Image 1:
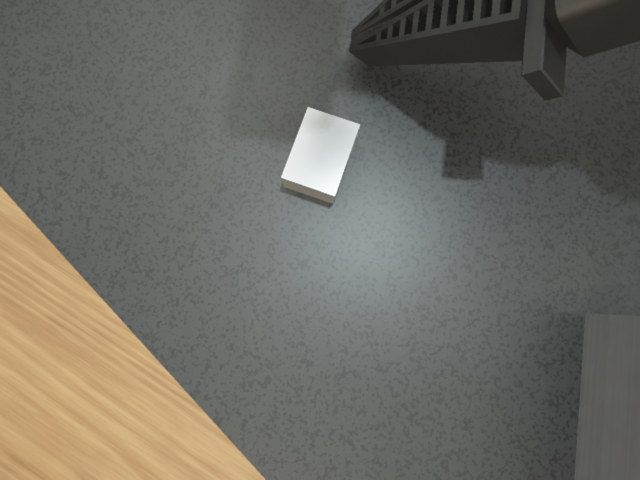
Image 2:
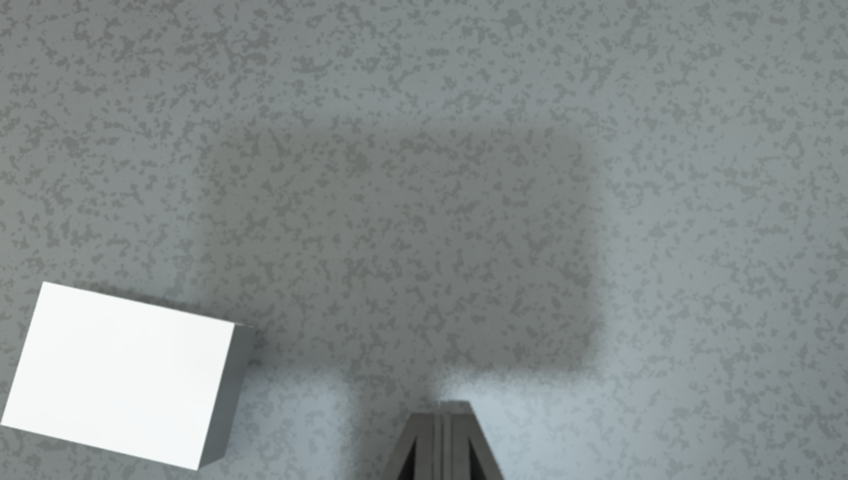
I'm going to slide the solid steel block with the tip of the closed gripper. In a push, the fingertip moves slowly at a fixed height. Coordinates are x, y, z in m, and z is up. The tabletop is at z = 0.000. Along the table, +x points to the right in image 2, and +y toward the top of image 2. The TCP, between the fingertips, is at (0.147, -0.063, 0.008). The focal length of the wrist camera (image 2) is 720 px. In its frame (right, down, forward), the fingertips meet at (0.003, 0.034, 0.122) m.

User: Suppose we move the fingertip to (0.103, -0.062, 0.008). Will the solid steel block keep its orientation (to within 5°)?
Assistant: No.

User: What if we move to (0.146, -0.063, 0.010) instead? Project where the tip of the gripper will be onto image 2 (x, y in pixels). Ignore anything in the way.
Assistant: (436, 443)
